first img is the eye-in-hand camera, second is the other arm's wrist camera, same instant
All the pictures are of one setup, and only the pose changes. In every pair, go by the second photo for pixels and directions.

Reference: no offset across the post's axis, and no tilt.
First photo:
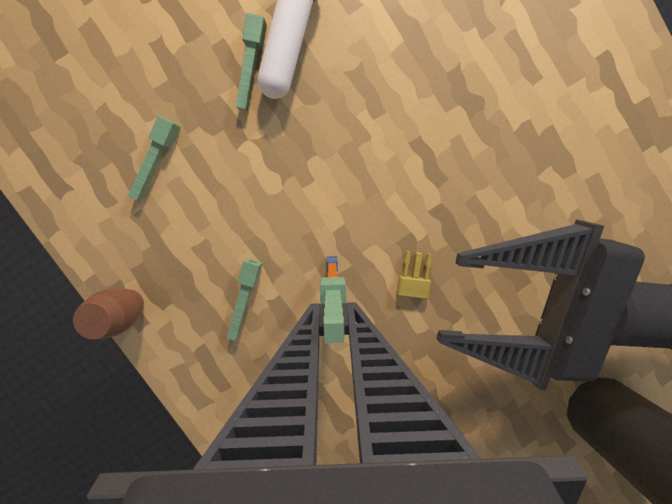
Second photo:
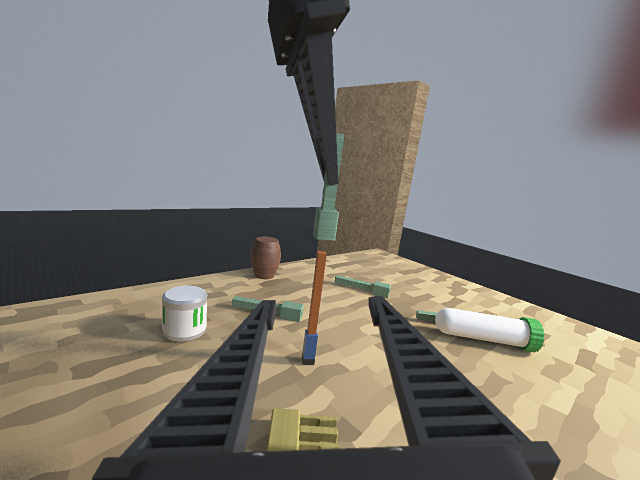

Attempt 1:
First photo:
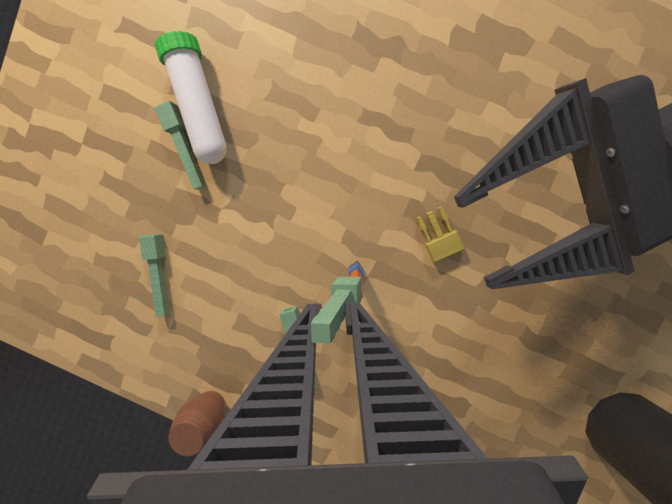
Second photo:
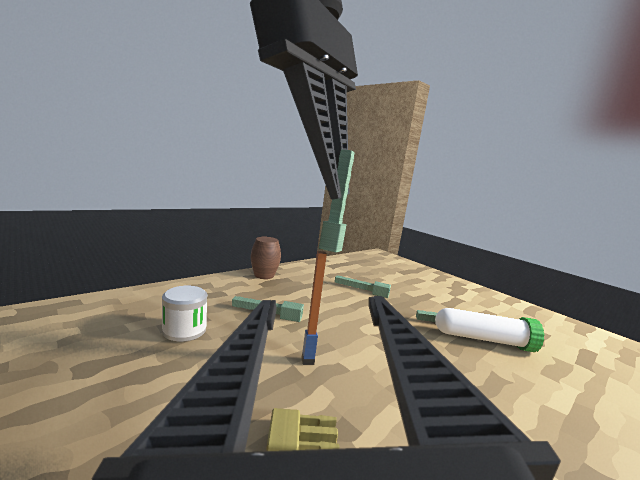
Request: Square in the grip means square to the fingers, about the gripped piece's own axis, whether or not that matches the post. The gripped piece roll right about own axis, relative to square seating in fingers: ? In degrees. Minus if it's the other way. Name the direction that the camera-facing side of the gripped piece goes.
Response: 0
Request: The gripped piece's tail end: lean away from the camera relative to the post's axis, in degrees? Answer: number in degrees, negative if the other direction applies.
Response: 8
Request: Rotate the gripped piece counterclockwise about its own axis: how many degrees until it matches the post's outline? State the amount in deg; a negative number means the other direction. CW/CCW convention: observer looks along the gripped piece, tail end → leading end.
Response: 33
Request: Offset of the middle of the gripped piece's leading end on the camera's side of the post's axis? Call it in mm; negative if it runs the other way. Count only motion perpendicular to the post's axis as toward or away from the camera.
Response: -1.9
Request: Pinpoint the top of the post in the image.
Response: (321, 252)

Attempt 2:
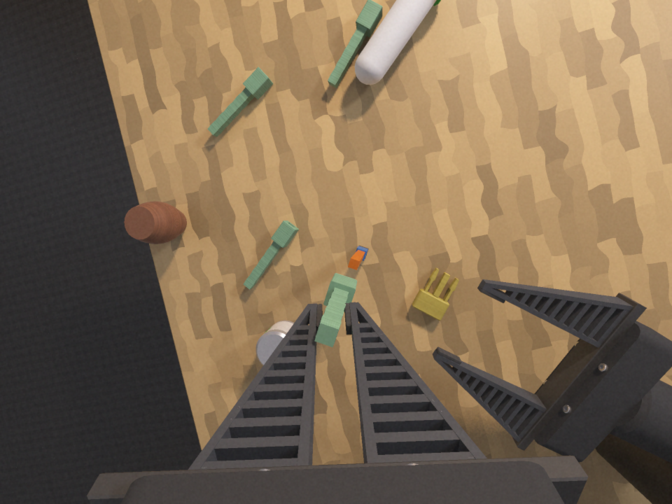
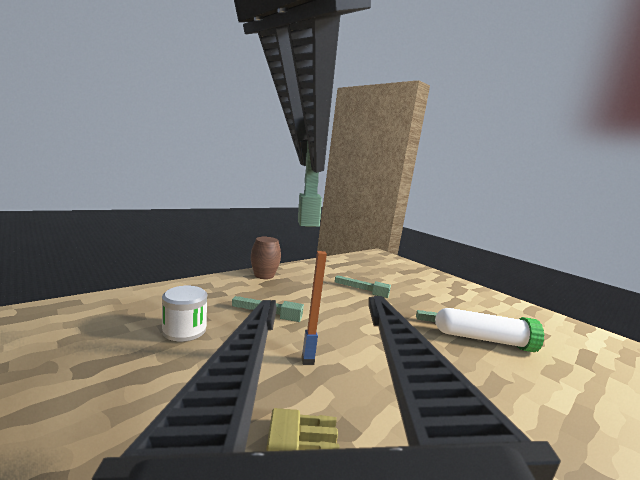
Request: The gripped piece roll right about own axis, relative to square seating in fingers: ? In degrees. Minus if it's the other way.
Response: -19
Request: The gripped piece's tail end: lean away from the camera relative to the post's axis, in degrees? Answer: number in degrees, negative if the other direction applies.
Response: -3
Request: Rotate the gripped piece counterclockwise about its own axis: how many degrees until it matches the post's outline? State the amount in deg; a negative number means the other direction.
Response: 0
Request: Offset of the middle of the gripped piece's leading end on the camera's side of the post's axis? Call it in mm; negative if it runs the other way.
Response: 1.3
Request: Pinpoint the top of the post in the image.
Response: (321, 252)

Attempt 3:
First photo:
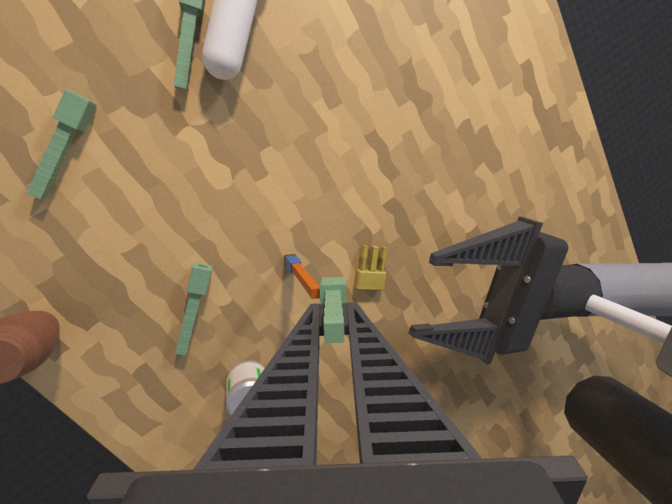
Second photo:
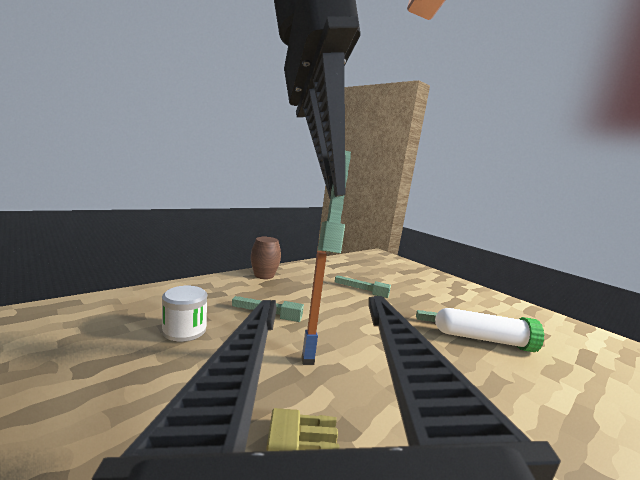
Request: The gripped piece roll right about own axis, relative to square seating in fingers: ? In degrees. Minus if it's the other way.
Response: 0
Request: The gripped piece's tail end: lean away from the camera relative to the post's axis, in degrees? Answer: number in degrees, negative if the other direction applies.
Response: 17
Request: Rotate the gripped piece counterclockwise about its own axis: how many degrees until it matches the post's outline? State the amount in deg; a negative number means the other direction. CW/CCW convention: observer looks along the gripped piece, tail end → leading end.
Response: 1
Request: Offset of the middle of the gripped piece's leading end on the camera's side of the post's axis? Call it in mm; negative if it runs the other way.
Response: 7.9
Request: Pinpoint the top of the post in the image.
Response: (321, 252)

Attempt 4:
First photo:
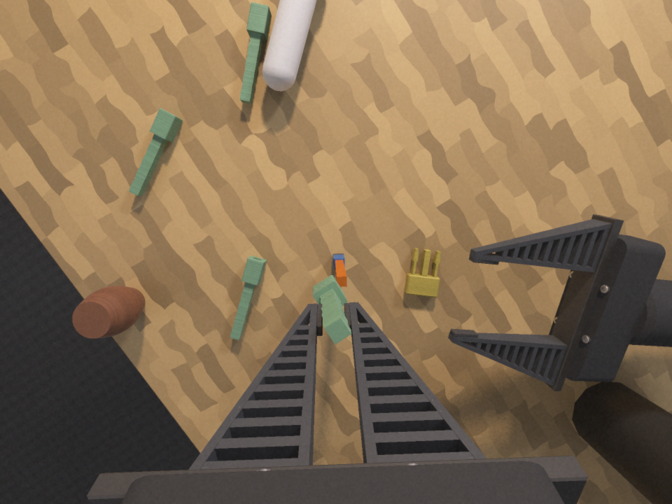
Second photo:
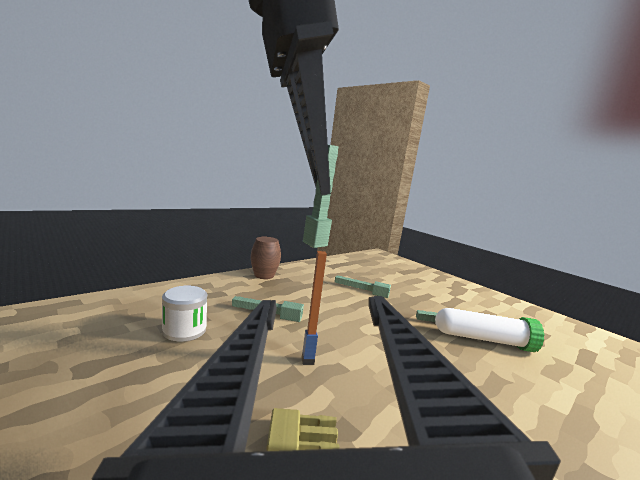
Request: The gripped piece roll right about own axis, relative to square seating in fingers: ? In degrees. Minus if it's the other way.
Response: 31
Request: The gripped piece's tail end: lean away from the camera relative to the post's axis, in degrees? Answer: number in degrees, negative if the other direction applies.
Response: -3
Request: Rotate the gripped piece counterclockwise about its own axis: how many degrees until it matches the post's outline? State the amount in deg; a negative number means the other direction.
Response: -30
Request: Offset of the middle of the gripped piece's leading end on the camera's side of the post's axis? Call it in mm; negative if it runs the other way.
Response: -6.9
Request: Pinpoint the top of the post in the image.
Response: (321, 252)

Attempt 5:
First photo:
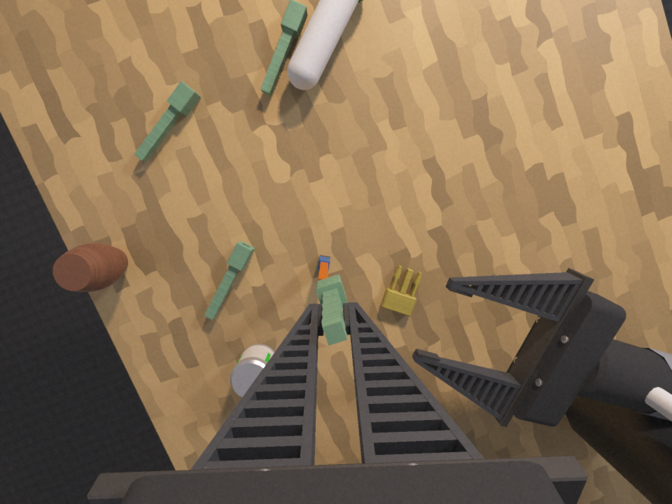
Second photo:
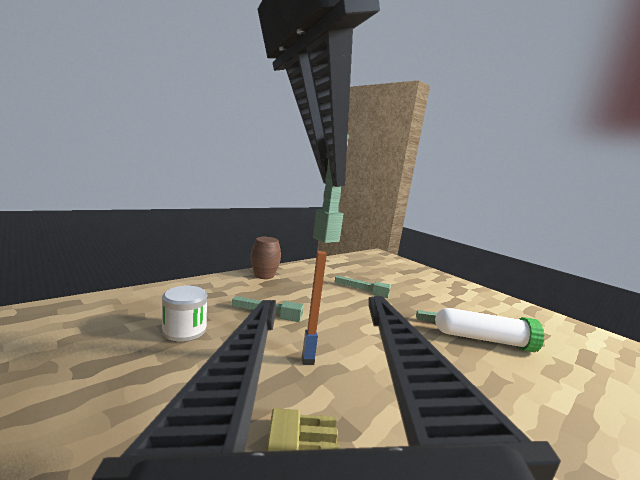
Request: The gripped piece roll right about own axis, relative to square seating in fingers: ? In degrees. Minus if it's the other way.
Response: 16
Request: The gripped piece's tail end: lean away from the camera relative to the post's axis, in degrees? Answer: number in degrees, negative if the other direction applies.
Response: -1
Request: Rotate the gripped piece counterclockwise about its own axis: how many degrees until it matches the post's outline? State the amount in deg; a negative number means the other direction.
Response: -27
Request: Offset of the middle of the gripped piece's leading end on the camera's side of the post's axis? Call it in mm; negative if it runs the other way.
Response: 5.1
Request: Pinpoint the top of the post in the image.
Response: (321, 252)
